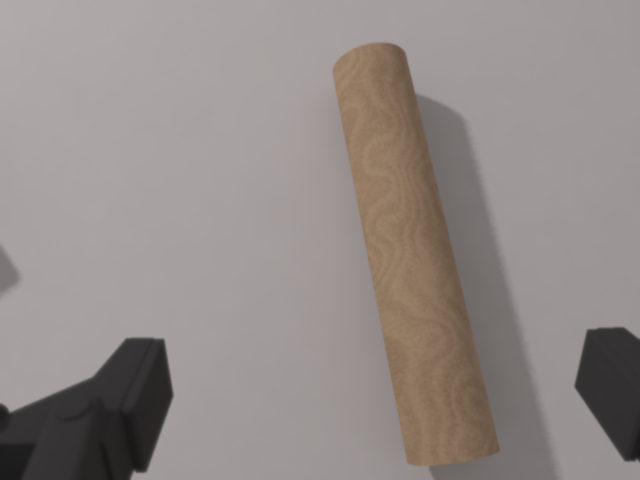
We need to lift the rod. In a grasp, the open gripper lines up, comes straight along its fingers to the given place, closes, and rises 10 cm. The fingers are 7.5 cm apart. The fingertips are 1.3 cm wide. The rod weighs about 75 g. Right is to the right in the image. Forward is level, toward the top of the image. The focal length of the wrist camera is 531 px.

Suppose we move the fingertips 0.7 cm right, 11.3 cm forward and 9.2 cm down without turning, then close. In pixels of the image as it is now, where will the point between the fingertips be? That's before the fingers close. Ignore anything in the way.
(362, 89)

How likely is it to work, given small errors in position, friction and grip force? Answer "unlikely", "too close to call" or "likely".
likely
